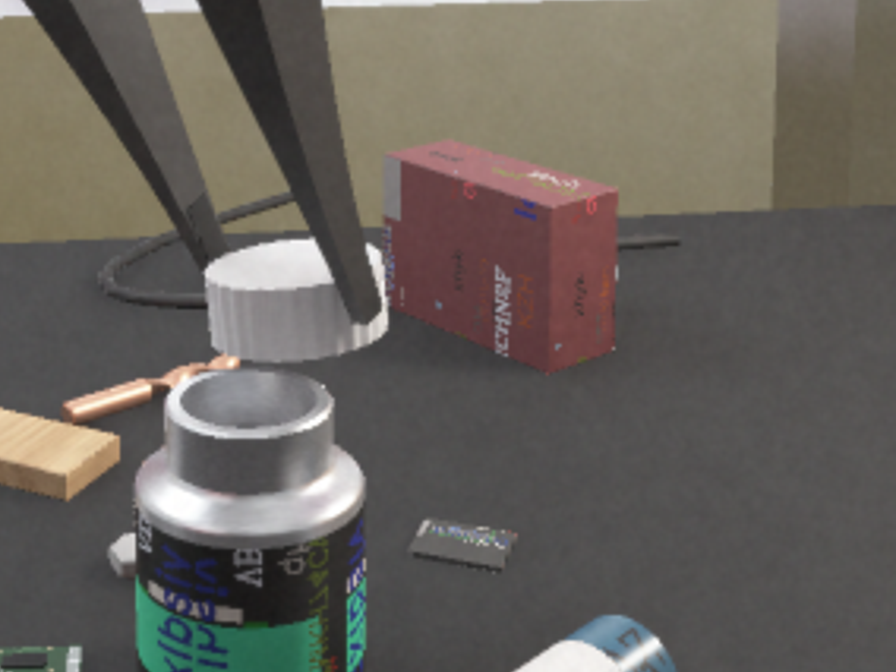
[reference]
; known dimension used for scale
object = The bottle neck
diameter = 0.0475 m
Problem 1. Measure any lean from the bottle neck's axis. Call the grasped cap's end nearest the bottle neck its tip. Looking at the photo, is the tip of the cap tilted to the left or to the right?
To the right.
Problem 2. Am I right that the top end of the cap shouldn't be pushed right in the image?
No
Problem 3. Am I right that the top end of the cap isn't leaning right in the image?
Yes
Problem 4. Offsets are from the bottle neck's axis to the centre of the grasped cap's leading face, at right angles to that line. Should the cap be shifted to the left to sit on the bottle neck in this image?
Yes
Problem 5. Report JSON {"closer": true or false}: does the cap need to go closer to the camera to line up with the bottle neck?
{"closer": true}
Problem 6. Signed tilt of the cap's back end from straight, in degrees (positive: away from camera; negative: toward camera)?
+4°
